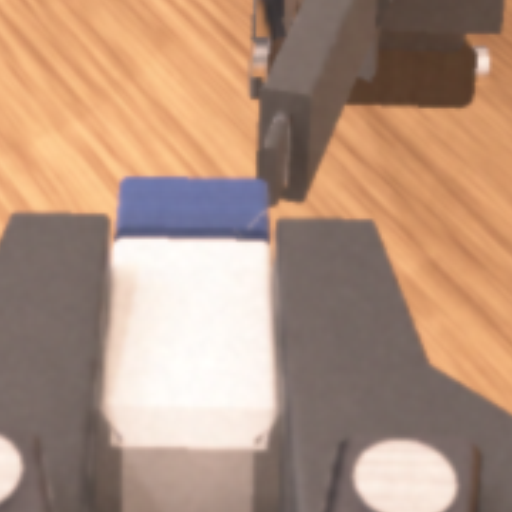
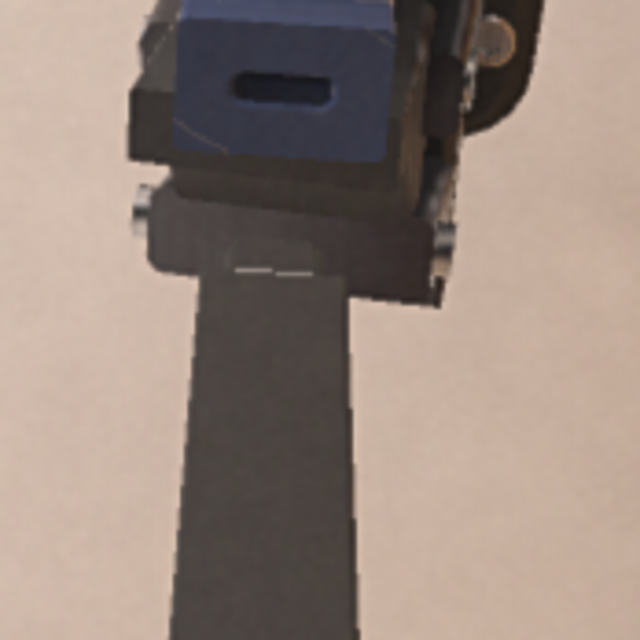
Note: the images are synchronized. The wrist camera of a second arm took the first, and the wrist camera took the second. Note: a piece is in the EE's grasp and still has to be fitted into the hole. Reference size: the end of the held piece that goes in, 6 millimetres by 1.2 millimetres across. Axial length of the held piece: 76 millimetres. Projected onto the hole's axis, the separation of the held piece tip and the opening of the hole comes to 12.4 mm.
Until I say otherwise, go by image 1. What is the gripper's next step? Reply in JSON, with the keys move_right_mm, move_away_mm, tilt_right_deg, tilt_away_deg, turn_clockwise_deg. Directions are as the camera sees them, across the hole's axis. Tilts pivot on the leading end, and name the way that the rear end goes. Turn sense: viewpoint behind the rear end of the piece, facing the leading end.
{"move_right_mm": -5.3, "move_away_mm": -0.2, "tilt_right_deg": -14, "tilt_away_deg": -2, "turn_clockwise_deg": 1}
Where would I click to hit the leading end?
(268, 177)
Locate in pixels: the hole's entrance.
(191, 274)
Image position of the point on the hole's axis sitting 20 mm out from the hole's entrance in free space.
(194, 123)
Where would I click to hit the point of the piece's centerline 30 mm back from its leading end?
(342, 13)
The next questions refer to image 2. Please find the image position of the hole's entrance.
(282, 90)
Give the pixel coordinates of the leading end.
(273, 245)
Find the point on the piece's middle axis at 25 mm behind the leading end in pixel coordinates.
(265, 545)
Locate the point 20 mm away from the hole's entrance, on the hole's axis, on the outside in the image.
(276, 220)
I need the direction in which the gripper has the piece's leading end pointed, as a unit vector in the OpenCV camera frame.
[0.05, -0.66, 0.75]
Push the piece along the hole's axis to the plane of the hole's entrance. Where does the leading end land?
(277, 165)
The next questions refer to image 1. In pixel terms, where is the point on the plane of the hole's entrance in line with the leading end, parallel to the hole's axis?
(274, 276)
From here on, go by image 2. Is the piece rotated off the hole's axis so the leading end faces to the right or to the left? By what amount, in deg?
left, 1°
